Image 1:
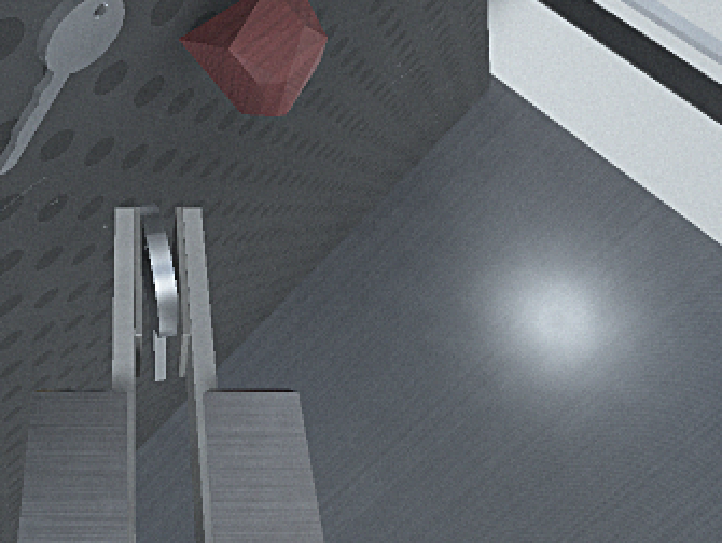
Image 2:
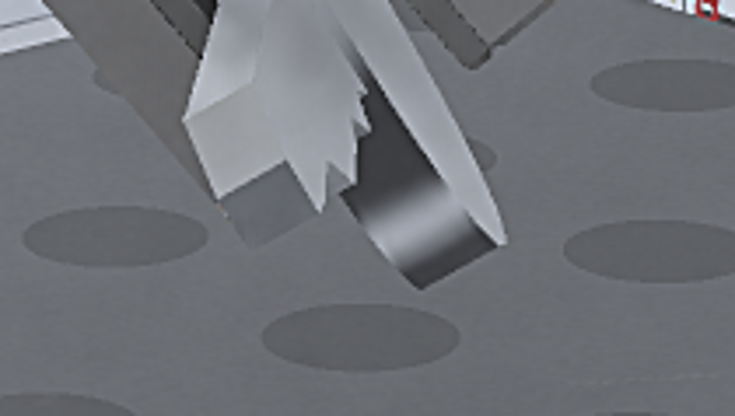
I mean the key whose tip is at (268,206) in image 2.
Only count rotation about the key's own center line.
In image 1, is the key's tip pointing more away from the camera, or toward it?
Away
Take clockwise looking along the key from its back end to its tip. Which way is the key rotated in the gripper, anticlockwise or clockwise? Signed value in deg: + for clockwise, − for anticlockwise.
-10
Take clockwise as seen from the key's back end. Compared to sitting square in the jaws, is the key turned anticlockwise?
Yes
